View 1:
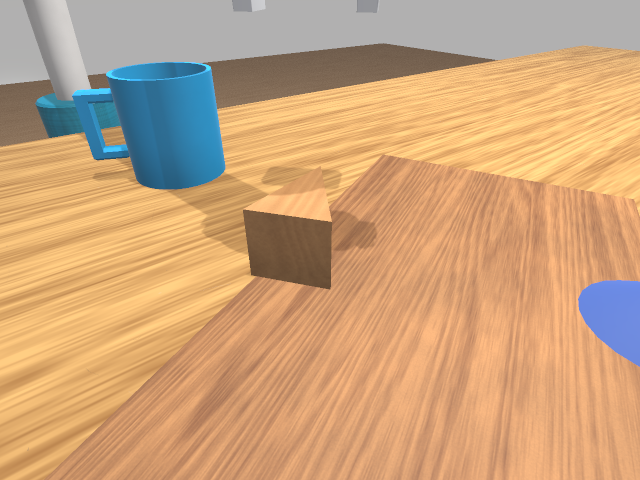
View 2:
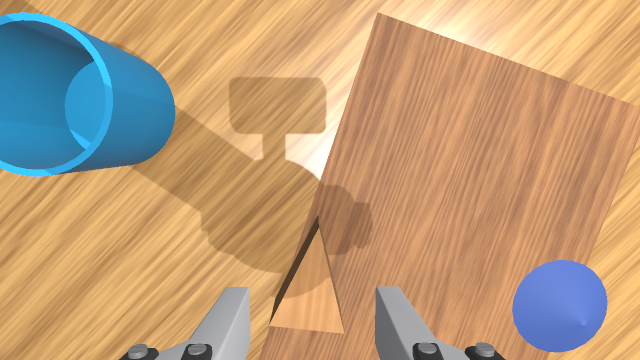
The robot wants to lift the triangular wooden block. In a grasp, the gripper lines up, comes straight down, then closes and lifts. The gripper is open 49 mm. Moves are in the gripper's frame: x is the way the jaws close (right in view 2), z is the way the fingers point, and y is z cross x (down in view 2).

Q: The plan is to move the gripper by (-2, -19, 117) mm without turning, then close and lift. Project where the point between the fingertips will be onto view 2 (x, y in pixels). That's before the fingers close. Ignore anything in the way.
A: (310, 213)

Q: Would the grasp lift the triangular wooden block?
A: Yes

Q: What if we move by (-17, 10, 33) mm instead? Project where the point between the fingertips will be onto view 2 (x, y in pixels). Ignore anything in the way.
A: (277, 305)

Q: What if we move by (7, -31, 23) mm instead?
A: (327, 224)

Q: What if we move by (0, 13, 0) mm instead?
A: (312, 346)

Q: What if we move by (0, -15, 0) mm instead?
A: (312, 278)
